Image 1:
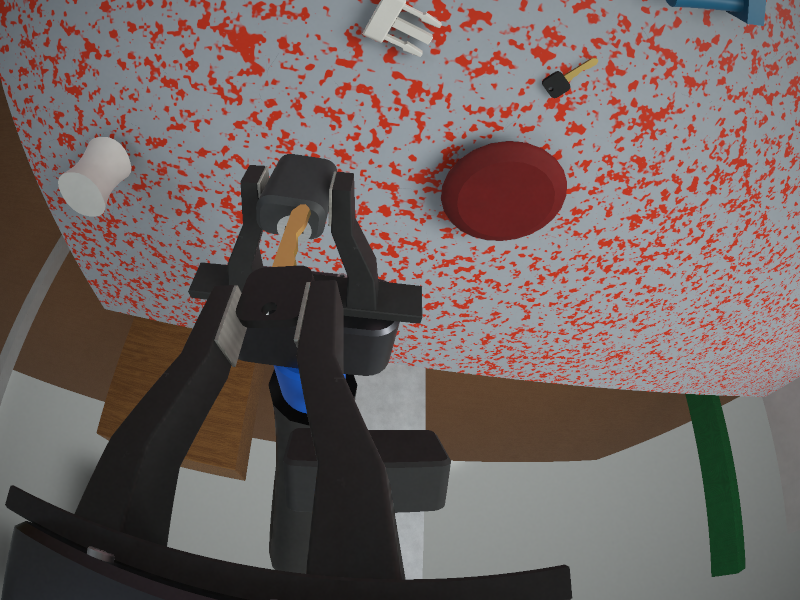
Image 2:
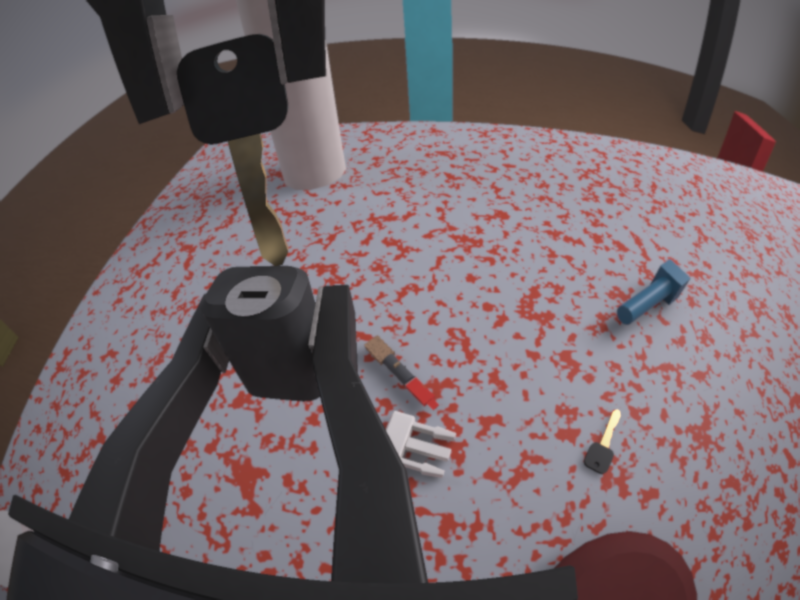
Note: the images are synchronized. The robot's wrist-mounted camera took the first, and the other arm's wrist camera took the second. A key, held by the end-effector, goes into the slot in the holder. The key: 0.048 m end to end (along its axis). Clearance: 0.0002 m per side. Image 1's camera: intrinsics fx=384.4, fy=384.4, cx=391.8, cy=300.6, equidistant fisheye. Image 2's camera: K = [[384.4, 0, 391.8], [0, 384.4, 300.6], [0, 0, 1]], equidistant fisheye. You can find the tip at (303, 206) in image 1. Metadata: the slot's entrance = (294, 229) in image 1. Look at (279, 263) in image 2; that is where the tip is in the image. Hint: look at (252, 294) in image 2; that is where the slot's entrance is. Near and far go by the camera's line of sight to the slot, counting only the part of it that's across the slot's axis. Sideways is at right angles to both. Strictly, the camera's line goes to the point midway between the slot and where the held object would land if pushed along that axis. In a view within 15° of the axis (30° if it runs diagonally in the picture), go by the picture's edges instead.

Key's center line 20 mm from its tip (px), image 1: (290, 246)
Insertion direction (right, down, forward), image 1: [0.02, -0.75, 0.66]
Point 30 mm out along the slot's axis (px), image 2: (204, 160)
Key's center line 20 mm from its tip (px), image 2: (255, 182)
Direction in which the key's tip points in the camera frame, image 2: [0.07, 0.73, 0.68]
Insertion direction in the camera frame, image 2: [0.07, 0.73, 0.68]
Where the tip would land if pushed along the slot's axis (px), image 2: (279, 263)
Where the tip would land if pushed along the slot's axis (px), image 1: (303, 206)
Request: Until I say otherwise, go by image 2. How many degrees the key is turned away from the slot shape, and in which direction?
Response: 16° counterclockwise
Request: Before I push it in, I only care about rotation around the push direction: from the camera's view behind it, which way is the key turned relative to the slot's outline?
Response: Counterclockwise
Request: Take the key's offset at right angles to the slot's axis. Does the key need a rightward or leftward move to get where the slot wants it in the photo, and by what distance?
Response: Leftward, 7.7 mm
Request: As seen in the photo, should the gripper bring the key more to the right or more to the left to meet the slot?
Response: It should bring it more to the left.
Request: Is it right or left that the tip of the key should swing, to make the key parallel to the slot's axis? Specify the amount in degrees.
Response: 0°
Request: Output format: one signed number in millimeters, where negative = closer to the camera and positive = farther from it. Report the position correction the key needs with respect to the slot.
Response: -7.4
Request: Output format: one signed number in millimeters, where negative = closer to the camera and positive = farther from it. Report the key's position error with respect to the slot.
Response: 7.4
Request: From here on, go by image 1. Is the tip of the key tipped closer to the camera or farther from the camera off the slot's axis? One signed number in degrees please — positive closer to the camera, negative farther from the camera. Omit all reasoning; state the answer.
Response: 0
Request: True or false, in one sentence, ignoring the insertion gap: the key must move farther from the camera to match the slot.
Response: True, it must move farther from the camera.
